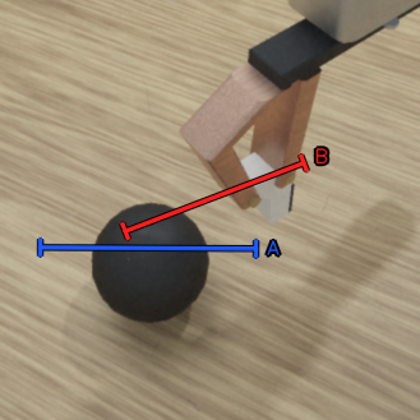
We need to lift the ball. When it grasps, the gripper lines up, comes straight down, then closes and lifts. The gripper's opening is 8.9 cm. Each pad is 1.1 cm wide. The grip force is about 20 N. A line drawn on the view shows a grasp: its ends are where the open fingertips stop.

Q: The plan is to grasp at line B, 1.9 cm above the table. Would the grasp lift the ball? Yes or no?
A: No
